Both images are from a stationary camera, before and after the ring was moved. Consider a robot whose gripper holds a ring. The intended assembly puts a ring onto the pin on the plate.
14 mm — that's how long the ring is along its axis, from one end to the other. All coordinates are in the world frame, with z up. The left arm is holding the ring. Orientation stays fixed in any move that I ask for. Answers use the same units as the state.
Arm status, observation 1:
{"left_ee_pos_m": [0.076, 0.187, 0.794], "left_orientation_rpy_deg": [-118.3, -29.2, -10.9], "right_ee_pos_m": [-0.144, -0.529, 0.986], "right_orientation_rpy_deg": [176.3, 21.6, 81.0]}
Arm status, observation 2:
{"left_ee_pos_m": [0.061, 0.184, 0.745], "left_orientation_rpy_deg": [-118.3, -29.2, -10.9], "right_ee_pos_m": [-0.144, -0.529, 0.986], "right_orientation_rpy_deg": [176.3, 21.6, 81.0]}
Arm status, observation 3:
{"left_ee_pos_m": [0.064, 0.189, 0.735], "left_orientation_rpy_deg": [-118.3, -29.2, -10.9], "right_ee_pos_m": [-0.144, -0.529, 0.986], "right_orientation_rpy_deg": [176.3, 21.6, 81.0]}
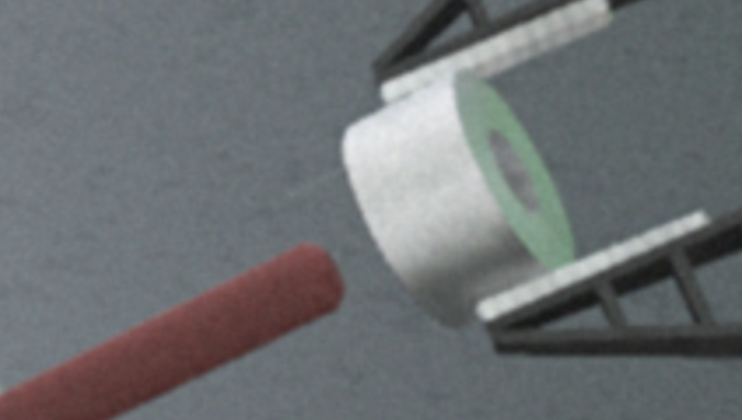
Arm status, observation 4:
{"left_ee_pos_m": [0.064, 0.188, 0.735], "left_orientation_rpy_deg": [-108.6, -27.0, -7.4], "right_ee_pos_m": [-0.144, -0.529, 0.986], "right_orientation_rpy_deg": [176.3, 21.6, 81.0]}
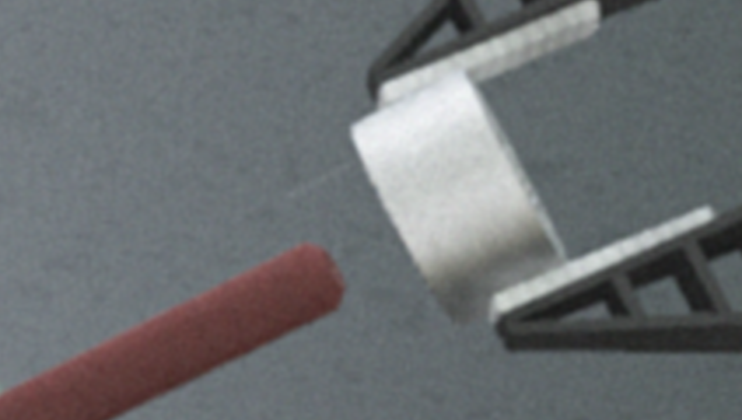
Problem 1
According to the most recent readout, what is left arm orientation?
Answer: [-108.6, -27.0, -7.4]
